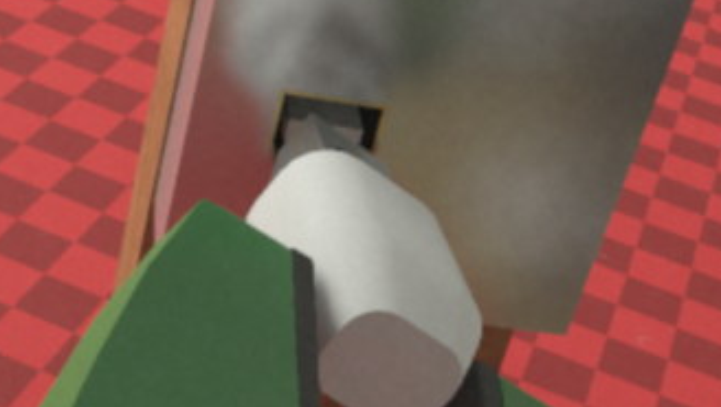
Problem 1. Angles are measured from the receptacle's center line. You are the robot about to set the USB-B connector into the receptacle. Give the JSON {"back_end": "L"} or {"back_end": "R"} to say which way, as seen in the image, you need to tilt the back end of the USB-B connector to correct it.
{"back_end": "L"}

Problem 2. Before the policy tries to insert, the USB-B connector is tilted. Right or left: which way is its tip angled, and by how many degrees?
Left, 4 degrees

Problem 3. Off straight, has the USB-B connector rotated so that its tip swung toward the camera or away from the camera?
Away from the camera

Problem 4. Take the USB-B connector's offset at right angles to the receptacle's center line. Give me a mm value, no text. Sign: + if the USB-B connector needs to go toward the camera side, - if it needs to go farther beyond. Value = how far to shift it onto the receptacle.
1.7

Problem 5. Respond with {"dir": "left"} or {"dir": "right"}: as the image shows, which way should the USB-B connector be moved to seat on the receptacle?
{"dir": "right"}

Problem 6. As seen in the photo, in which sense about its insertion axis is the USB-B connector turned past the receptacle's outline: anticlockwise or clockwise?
clockwise
